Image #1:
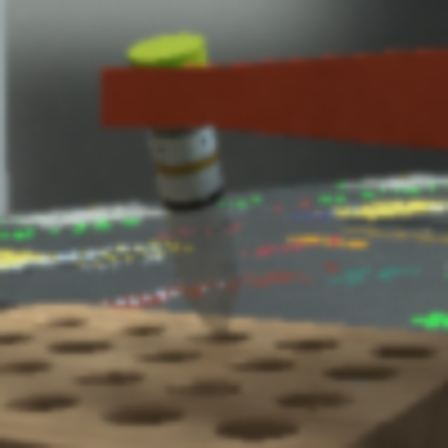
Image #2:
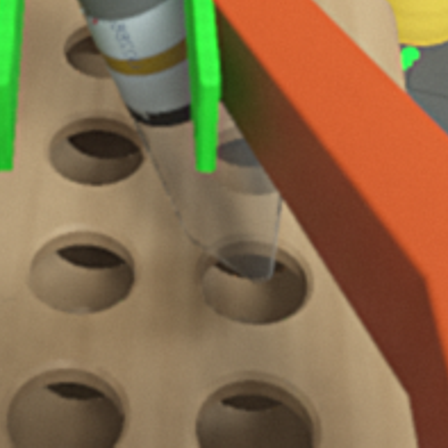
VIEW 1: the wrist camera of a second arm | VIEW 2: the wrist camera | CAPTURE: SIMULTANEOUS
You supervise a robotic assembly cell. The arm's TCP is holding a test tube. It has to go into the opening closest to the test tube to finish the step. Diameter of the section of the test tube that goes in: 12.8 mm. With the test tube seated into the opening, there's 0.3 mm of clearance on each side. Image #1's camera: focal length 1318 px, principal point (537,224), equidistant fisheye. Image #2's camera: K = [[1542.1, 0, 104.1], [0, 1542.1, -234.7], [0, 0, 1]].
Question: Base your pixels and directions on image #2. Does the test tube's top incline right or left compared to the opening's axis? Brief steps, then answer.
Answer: Tip at (260,273)
30 mm back along its center line: (183,98)
If it were straight, that would be at (273,88)
The difference has a component of 89.4 px left
At about 8.69 px/mm, that's 89.4 / 8.69 = 10.3 mm
Its top leans asin(10.3 / 30) = 20° that way, so its tip points right
Answer: Left

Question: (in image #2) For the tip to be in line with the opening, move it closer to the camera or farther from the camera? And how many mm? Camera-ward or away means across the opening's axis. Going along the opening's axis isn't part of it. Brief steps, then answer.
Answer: Image #2: tip at (260,273), opening at (254,277)
Image #1: tip at (219,332), opening at (218,336)
Let g be the gap along the axis, d the offset away from image #2's camera, and s the offset to the right in image #2
s ≈ 0.8 mm
In image #2 it looks 0.6 mm out along the axis: 0.68 g + 0.74 d = 0.6
In image #1 it looks 0.8 mm out along the axis: 0.98 g + 0.1 d + 0.16 s = 0.8
Solving: g = 0.7 mm, d = 0.2 mm
Answer: 0.2 mm closer

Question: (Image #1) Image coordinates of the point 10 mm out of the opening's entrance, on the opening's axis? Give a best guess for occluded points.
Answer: (217,290)

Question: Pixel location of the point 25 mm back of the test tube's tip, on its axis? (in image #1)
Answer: (198,228)

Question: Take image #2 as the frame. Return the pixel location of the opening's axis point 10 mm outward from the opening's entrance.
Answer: (258,219)

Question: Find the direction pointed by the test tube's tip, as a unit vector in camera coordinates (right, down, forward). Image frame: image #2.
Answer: [0.34, 0.82, 0.45]

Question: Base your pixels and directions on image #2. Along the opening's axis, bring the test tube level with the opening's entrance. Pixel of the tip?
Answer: (260,277)

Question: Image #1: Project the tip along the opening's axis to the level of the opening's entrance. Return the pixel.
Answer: (220,336)
